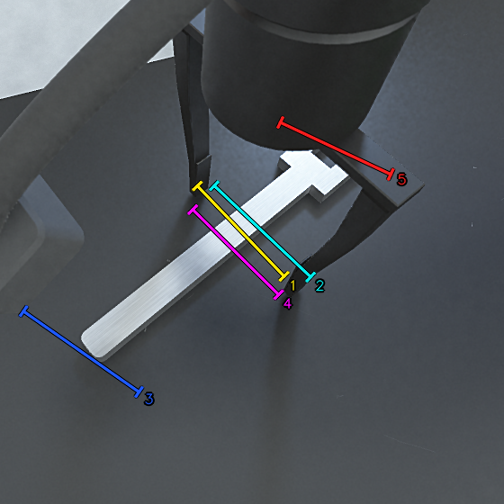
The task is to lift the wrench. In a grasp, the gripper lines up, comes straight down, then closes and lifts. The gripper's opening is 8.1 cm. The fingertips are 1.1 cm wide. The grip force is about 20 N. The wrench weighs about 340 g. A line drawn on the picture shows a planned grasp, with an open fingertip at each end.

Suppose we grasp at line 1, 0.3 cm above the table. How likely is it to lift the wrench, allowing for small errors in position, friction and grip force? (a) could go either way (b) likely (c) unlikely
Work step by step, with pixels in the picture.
Open fingertips: (197, 185) and (284, 276)
Way in: clear.
The fingers overlap it by 0.8 cm from their tips.
Width at the pads: 1.7 cm
Once gripped, the pads press on it head-on.
Weight: about 340 g
Center of mass: (238, 229), 0.1 cm horizontally from the middle of where it's gripped
The pads can hold that.
Answer: b
